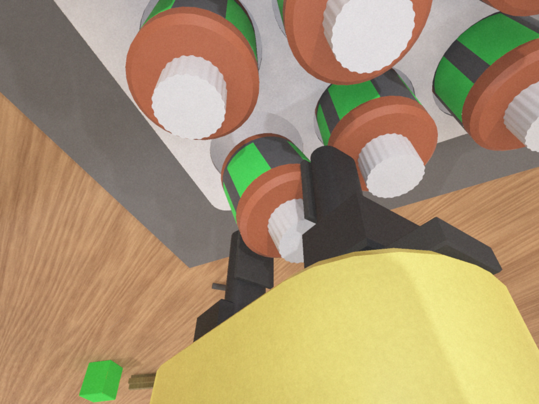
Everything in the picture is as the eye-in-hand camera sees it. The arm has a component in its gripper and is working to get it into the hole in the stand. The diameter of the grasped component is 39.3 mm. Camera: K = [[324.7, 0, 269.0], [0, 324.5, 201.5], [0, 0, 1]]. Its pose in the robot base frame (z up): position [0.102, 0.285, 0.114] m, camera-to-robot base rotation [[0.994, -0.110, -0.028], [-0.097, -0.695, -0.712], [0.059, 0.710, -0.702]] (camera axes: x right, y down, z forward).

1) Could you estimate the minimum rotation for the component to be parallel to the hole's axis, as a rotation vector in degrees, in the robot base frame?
[9, -16, 0]
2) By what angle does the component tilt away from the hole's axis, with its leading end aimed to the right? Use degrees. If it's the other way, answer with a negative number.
-15
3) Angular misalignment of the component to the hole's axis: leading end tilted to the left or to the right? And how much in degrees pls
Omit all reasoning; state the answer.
Left, 15 degrees
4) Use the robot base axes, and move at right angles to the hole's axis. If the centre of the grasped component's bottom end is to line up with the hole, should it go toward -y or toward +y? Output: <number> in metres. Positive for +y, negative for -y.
0.0065
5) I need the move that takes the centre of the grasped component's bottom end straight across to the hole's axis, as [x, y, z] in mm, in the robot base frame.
[-1.2, 6.5, 0.0]
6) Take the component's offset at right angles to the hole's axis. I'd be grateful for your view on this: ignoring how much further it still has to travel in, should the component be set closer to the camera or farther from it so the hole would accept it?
closer
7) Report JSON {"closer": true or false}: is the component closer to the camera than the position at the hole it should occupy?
{"closer": false}
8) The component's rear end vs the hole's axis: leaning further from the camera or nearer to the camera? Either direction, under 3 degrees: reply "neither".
Nearer
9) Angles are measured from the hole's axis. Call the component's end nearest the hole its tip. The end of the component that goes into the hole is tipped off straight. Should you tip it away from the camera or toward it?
toward
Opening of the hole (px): [257, 153]
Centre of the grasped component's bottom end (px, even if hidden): [261, 171]
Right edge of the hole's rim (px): [303, 150]
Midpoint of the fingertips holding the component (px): [285, 203]
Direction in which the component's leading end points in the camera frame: [-0.31, -0.53, 0.79]
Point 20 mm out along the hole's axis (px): [258, 182]
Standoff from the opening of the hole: 0.0057 m
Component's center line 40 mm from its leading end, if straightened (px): [266, 239]
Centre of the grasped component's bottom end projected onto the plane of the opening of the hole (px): [261, 163]
